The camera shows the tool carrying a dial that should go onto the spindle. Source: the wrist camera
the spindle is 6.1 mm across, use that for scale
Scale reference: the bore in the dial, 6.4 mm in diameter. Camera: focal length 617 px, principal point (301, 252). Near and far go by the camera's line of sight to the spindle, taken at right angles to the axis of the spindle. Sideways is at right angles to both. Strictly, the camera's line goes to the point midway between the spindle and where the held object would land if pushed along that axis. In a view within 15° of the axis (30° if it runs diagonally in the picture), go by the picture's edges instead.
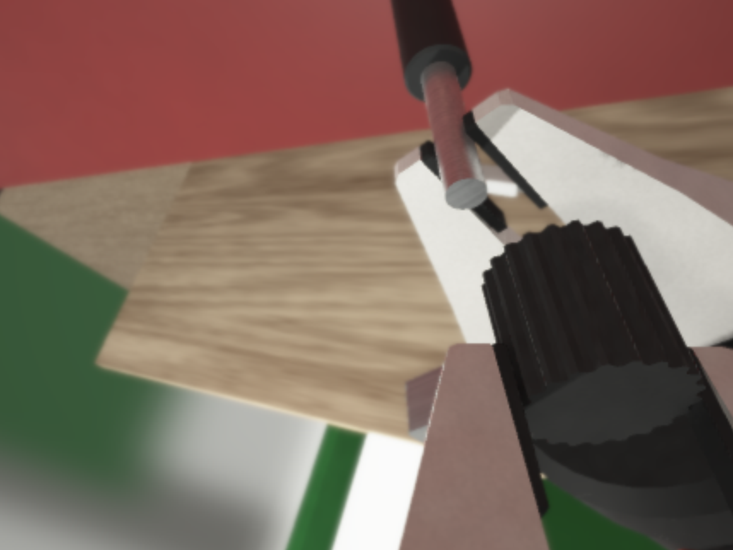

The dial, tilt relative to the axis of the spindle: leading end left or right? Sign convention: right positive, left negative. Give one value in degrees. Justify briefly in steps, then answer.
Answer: Leading end at (557, 271)
20 mm back along its center line: (603, 395)
If it were straight, that would be at (598, 394)
The difference has a component of 4.2 px right
At about 8.65 px/mm, that's 4.2 / 8.65 = 0.5 mm
Its back end leans asin(0.5 / 20) = 1° that way, so its leading end points left
Answer: -1

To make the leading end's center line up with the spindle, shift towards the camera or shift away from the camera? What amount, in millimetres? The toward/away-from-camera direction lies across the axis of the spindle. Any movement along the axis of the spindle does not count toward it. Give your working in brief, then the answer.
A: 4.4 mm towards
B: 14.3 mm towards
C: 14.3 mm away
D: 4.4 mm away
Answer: Leading end at (557, 271), spindle at (466, 194)
Gap along the axis ≈ 6.4 mm
Pushed straight on, it lands at (546, 239)
Its miss has a component of 65.1 px away from the camera
Scale that way ≈ 4.56 px/mm
Offset = 65.1 / 4.56 = 14.3 mm
Answer: B

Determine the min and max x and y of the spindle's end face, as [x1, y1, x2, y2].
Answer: [444, 178, 488, 209]

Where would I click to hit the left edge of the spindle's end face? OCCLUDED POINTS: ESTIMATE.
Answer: (445, 200)

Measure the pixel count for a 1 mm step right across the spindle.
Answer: 7.3

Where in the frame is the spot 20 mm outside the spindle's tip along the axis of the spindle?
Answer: (493, 307)

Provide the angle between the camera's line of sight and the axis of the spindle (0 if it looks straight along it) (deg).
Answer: 45
